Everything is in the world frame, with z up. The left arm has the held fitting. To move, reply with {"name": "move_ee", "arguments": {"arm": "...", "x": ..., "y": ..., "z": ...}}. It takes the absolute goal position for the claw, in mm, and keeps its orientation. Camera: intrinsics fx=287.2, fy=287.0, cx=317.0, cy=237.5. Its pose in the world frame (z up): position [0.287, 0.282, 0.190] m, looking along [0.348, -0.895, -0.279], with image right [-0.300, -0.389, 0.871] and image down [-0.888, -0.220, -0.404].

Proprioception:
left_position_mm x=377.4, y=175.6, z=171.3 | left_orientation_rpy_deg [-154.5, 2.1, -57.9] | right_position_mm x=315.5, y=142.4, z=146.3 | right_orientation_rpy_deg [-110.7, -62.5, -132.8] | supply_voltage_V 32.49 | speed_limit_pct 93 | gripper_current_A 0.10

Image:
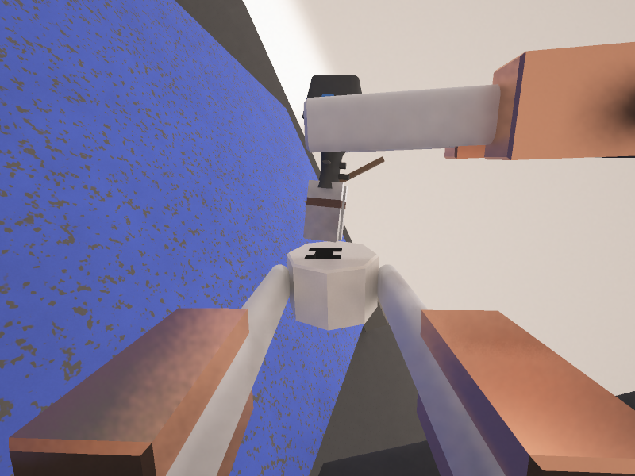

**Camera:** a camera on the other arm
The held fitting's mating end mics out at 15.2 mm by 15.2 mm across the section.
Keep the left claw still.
{"name": "move_ee", "arguments": {"arm": "left", "x": 377.4, "y": 175.6, "z": 171.3}}
